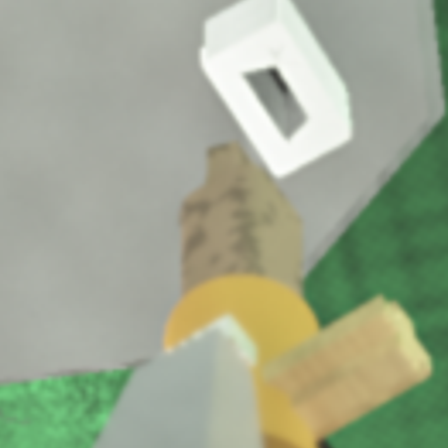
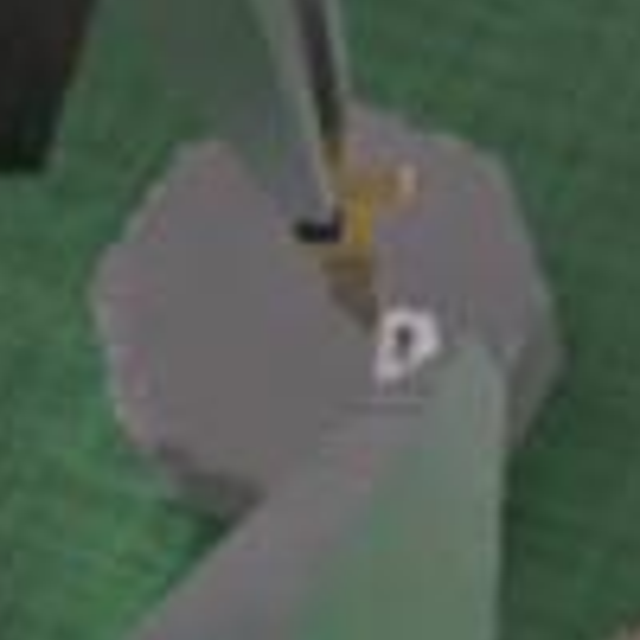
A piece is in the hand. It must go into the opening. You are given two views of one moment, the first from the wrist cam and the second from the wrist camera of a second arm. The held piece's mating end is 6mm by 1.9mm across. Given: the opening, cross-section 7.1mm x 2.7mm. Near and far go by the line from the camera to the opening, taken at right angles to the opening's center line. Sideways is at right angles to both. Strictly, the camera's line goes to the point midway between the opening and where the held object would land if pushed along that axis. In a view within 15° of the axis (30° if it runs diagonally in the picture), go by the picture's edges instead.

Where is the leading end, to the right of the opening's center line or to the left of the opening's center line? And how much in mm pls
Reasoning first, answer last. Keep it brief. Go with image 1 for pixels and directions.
Leading end at [241, 159], opening at [278, 100]
Gap along the axis ≈ 6.6 mm
Pushed straight in, it lands at [241, 122]
Its miss has a component of 37.4 px to the left
Scale that way ≈ 13.0 px/mm
Offset = 37.4 / 13.0 = 2.9 mm
Answer: 2.9 mm left
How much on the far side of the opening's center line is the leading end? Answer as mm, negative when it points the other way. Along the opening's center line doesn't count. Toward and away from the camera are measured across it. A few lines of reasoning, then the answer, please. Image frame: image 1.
Image 1: leading end at [241, 159], opening at [278, 100]
Image 2: leading end at [371, 322], opening at [402, 344]
Let g be the gap along the axis, d the offset away from image 1's camera, and s the offset to the right in image 1
s ≈ -2.9 mm
In image 1 it looks 4.3 mm out along the axis: 0.41 g + 0.91 d + 0.02 s = 4.3
In image 2 it looks 4.5 mm out along the axis: 0.52 g - 0.51 d - 0.69 s = 4.5
Solving: g = 6.6 mm, d = 1.8 mm
Answer: 1.8
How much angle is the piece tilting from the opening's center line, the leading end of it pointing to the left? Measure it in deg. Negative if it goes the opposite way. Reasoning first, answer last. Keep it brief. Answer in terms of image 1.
Leading end at [241, 159]
20 mm back along its center line: [242, 294]
If it were straight, that would be at [242, 294]
The difference has a component of 0.0 px to the left
At about 15.37 px/mm, that's 0.0 / 15.37 = 0.0 mm
Its tail end leans asin(0.0 / 20) = 0° that way
Answer: 0
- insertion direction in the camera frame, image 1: [-0.02, -0.45, 0.89]
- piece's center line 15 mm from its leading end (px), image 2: [351, 268]
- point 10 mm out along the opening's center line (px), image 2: [390, 310]
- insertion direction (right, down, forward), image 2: [0.02, 0.44, 0.90]
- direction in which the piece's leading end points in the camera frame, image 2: [0.02, 0.44, 0.90]
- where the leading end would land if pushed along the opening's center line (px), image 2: [380, 344]
